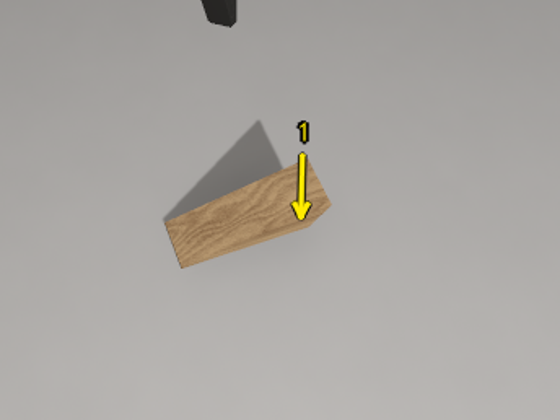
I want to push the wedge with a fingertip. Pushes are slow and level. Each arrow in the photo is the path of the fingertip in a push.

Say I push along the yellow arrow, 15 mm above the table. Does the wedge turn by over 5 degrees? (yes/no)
yes
